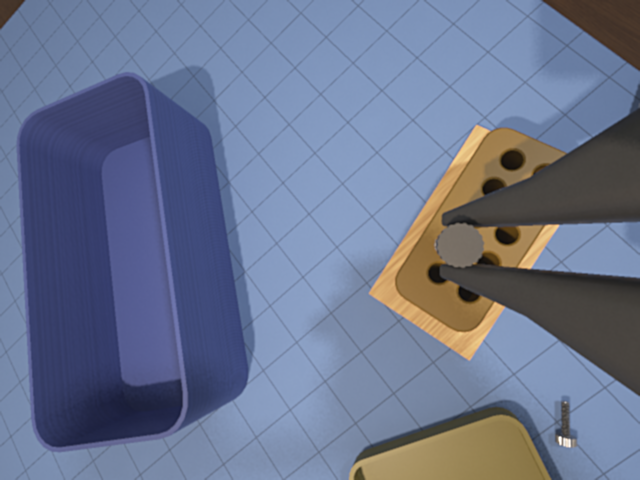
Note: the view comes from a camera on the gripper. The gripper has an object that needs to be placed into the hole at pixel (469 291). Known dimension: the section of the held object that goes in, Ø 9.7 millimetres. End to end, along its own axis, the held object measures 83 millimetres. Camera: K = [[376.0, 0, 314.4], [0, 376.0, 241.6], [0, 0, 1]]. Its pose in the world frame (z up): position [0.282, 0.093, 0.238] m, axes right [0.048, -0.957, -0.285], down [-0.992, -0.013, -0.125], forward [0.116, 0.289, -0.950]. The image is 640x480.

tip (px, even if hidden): (444, 245)
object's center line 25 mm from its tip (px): (447, 245)
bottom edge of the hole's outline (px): (469, 302)
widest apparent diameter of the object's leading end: 19 px
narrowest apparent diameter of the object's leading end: 18 px
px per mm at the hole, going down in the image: 2.1
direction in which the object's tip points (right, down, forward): [0.28, 0.01, 0.96]
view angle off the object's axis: 3 degrees
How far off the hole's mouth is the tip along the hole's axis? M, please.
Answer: Unclear when looking along the axis: roughly 0.000 to 0.020 m. A side view would help.
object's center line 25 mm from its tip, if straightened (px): (447, 238)
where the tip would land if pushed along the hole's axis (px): (444, 245)
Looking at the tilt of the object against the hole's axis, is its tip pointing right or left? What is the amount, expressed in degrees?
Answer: 0 degrees
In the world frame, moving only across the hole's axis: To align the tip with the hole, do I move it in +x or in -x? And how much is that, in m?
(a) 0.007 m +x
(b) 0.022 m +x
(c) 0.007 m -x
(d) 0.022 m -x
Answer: d
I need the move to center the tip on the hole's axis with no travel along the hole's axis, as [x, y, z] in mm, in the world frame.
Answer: [-21.9, -11.5, 0.0]
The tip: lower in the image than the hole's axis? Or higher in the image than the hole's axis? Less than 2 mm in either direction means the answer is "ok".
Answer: higher
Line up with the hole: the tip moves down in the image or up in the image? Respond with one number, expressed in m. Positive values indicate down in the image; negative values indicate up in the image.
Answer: +0.022
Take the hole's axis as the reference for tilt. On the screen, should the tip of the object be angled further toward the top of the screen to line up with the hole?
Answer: No
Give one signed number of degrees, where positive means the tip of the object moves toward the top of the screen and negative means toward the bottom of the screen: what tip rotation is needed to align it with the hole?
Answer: -7
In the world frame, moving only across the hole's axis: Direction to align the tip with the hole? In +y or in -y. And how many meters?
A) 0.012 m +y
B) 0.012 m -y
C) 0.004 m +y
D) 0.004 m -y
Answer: B
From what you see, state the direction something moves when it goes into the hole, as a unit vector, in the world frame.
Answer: [0.00, 0.00, -1.00]
